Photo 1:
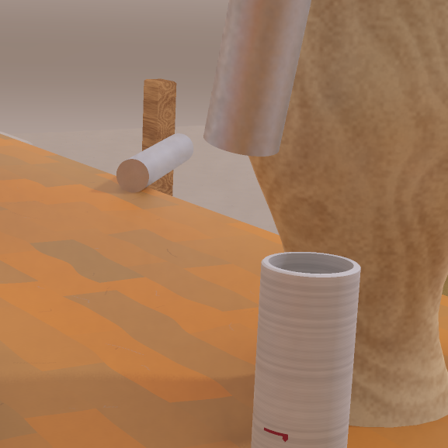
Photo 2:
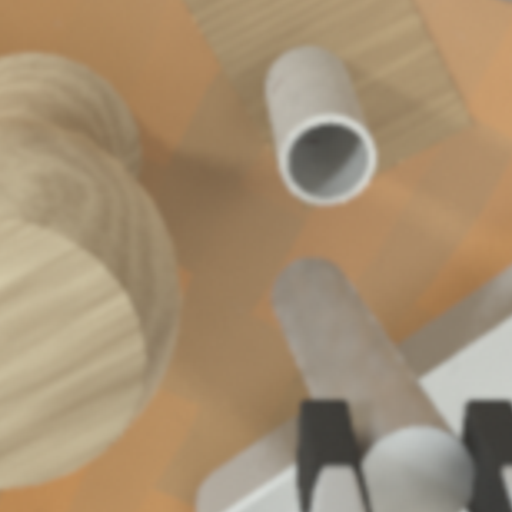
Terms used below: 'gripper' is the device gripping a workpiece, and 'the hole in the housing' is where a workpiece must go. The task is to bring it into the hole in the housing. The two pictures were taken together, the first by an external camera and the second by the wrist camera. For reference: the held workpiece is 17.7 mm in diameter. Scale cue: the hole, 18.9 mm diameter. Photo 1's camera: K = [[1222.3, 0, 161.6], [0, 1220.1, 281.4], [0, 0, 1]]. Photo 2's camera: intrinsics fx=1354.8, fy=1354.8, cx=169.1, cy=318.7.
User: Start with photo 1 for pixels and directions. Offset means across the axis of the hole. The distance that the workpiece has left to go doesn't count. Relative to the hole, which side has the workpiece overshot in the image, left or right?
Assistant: Left
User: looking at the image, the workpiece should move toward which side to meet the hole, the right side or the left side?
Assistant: the right side
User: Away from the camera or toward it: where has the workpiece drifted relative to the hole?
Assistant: Away from it
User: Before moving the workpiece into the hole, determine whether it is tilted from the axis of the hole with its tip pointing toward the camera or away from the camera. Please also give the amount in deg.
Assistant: 8.3° away
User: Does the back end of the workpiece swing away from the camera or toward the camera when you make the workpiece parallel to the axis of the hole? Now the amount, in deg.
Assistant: 8.3° away
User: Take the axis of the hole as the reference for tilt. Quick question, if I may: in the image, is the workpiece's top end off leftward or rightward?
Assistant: It is off 8.5° rightward.
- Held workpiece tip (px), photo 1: (241,143)
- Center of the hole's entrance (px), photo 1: (310,263)
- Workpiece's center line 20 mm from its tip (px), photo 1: (258,58)
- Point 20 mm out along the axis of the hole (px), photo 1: (316,174)
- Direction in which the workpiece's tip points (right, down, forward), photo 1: [-0.16, 0.90, 0.40]
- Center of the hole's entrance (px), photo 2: (328,161)
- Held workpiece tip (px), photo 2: (310,295)
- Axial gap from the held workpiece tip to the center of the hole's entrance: 24 mm
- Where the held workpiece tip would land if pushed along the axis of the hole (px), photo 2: (301,249)
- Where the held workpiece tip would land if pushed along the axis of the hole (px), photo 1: (236,243)
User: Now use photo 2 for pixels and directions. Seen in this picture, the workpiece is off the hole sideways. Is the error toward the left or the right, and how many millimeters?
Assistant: Toward the left, 11 mm
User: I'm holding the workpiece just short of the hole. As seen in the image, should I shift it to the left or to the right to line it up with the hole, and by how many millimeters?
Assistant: To the right, 11 mm
